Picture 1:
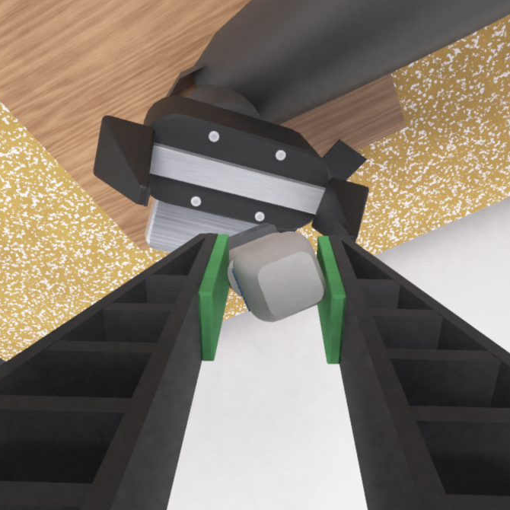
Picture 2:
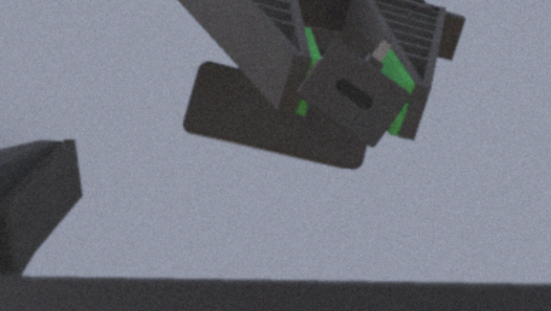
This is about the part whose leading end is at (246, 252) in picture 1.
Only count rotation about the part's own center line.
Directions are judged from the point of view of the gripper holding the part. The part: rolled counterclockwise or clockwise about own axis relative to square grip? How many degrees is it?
22.1 deg counterclockwise
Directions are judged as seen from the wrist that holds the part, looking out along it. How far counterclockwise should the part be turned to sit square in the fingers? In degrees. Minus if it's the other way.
-22.1
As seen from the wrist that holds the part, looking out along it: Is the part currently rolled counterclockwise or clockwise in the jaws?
Counterclockwise
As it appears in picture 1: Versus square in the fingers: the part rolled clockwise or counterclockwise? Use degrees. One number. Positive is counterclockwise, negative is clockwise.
22.1
